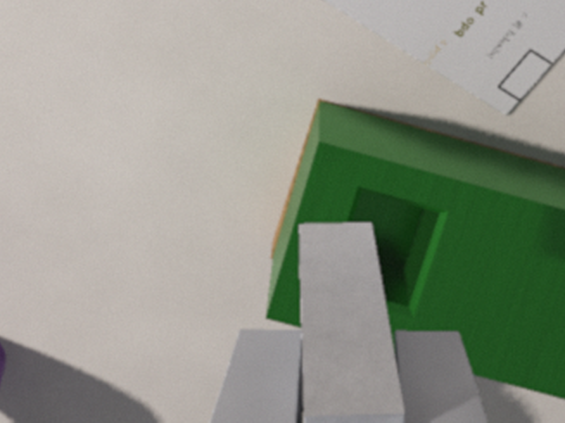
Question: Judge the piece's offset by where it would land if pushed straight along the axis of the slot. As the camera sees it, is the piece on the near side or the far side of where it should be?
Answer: the near side

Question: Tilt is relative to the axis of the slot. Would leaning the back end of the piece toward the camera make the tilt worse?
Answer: No

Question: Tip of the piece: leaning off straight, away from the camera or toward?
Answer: Toward

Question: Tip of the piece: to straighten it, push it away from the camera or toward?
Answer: Away

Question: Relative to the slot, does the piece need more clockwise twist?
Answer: Yes.

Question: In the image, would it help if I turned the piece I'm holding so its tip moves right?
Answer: Yes

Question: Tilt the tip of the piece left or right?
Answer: Right

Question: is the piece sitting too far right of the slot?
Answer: no

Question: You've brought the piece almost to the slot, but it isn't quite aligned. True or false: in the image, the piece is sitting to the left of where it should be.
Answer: True

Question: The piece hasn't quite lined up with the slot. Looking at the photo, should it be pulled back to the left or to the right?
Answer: It should be pulled back to the right.
